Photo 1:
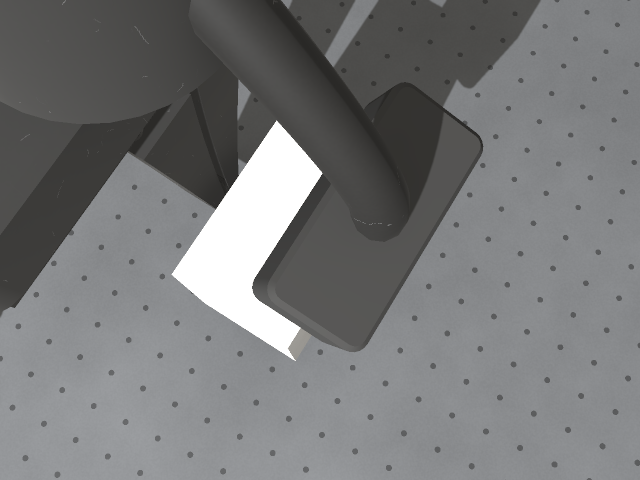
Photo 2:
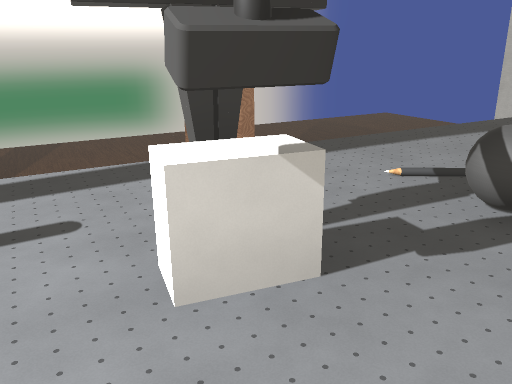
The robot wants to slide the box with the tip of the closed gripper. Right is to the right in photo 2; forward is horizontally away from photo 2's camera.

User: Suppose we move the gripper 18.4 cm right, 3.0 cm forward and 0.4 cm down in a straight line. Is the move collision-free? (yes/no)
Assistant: no
